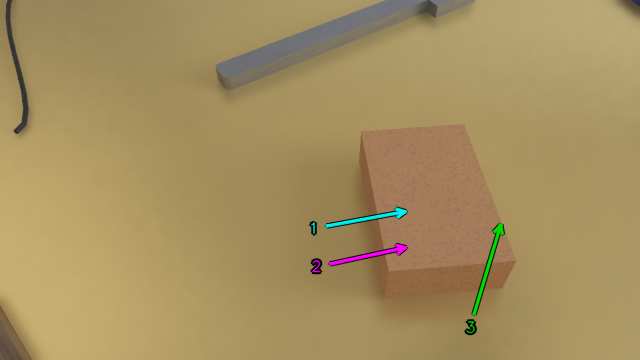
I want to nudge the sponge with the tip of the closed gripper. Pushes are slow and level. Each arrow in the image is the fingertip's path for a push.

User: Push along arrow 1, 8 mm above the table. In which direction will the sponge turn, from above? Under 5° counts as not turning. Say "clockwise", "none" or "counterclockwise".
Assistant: none
